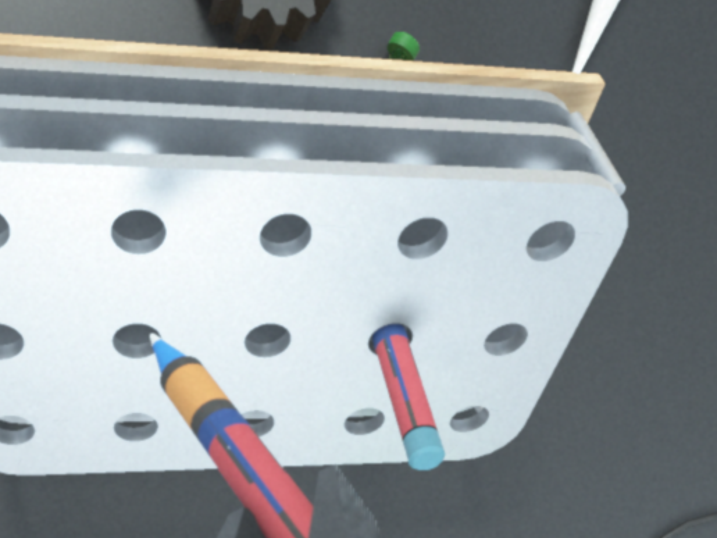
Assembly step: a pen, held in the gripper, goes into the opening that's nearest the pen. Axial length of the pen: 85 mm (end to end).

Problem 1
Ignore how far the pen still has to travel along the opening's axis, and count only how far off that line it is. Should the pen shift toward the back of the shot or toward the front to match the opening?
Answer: Toward the front
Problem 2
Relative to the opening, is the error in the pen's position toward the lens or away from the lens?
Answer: Away from the lens
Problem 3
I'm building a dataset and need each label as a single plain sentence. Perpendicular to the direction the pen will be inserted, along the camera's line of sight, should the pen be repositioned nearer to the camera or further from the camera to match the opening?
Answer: It should be repositioned nearer to the camera.
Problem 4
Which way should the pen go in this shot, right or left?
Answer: It should go left.
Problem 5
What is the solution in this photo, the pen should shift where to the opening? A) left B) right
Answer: A
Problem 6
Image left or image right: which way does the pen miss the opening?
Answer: Image right
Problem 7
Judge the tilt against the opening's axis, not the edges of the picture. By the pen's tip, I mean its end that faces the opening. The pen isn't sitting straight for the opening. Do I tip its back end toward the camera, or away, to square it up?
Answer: Away
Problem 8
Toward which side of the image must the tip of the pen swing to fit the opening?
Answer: Right
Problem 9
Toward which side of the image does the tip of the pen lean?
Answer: Left
